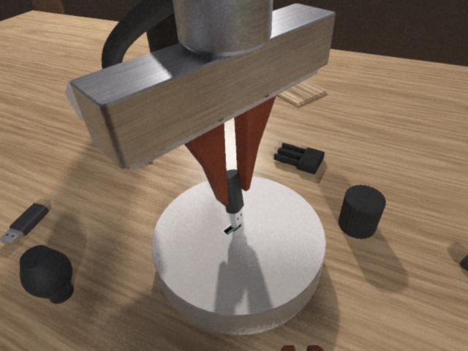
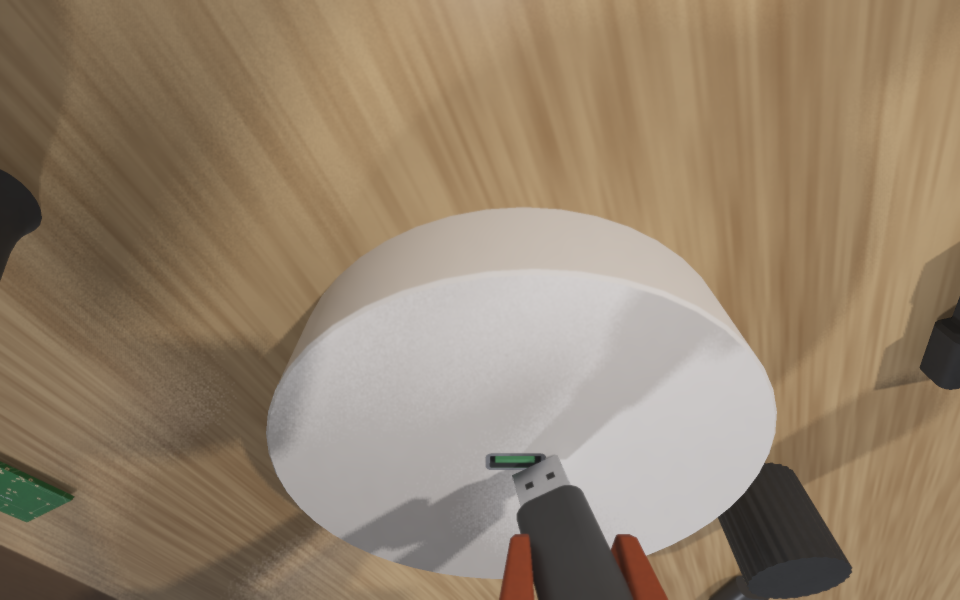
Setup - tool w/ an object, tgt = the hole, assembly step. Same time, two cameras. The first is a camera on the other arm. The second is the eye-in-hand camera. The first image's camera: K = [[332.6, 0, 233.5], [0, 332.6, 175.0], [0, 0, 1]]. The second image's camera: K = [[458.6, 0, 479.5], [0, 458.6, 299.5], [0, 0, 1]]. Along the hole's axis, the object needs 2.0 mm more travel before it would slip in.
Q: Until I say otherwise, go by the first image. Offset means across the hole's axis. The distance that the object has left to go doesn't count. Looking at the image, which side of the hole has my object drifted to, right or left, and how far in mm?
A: Right, 4.5 mm
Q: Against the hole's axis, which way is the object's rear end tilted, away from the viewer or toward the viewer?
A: away
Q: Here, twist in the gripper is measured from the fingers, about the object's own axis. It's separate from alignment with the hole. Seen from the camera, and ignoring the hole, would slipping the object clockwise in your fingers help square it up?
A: Yes
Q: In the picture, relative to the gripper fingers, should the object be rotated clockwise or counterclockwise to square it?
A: It should be rotated clockwise.
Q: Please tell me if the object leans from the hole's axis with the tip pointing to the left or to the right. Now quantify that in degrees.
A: right, 6°
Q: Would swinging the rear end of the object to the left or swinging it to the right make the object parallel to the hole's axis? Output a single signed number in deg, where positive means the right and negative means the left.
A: 6
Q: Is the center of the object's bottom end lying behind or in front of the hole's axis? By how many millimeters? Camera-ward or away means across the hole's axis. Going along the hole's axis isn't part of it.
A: behind, 2.8 mm
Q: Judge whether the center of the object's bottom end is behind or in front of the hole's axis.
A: behind
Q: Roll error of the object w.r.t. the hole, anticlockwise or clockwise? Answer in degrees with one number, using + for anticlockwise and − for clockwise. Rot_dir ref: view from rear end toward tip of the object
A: 23
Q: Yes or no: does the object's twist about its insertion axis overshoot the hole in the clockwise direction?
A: No
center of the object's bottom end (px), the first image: [237, 223]
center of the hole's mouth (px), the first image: [231, 228]
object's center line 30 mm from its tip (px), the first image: [231, 185]
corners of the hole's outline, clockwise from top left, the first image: [223, 231], [235, 221], [240, 225], [227, 235]
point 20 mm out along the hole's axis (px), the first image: [230, 209]
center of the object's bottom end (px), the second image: [537, 470]
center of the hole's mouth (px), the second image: [515, 461]
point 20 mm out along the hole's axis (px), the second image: [521, 546]
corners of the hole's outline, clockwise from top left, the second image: [489, 455], [541, 455], [540, 467], [489, 467]
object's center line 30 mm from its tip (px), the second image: [578, 583]
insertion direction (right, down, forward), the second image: [0.00, -0.60, 0.80]
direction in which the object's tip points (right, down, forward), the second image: [-0.13, -0.32, 0.94]
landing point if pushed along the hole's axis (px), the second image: [536, 463]
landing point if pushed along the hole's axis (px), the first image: [237, 224]
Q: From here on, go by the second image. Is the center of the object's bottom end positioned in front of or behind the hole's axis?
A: behind
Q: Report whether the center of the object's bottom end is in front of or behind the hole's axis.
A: behind
